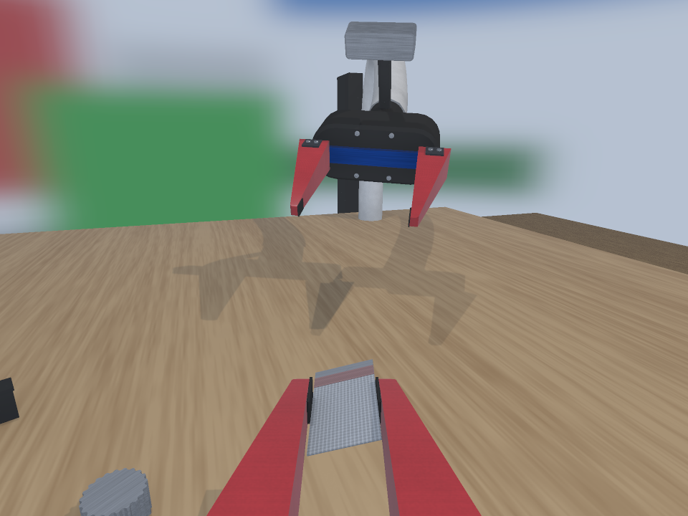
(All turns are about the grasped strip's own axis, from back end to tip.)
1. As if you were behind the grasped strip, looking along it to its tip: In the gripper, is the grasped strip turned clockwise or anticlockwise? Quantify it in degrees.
15° anticlockwise
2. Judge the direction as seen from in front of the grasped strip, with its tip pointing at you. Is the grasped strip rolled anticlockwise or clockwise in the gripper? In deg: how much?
15° clockwise
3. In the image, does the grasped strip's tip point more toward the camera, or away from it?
Away
